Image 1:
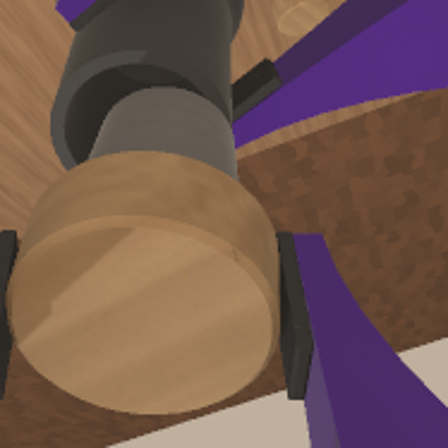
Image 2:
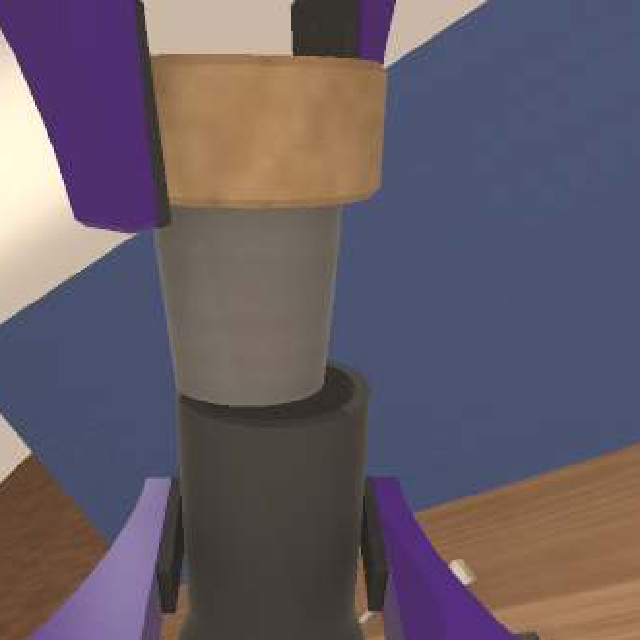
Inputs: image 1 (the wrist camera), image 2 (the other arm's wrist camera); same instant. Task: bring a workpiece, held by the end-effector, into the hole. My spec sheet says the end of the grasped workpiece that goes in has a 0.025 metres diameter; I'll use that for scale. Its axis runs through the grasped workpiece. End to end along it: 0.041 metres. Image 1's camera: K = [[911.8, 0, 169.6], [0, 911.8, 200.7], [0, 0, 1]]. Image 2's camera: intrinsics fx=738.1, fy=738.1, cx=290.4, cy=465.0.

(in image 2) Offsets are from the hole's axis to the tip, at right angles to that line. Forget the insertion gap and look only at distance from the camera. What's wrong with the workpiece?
Too close to the camera.

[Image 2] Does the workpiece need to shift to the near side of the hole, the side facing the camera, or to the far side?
far

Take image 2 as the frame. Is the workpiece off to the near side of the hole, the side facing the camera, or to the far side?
near

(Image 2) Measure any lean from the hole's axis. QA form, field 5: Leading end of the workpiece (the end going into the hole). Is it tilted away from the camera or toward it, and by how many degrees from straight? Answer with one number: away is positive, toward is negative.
-2°

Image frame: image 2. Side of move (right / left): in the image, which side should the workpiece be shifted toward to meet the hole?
Right

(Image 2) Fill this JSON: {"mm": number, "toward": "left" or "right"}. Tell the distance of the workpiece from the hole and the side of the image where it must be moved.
{"mm": 4, "toward": "right"}

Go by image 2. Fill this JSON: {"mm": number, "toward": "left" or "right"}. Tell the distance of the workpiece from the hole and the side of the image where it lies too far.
{"mm": 4, "toward": "left"}
